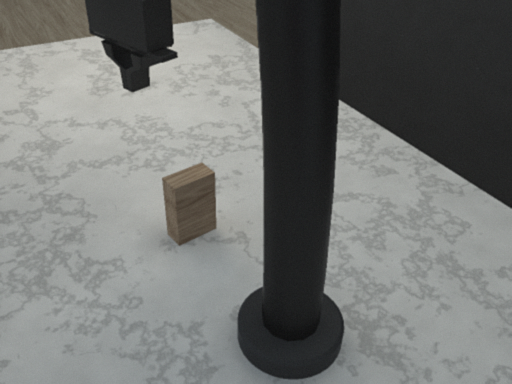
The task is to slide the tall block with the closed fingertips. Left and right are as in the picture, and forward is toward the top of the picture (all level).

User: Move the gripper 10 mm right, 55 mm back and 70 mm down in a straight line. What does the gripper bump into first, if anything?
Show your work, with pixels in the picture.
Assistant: Path of the gripper's tip: (136, 86) to (143, 173)
Height above the table: 134 mm to 64 mm
Nothing is in the way.
Answer: Nothing
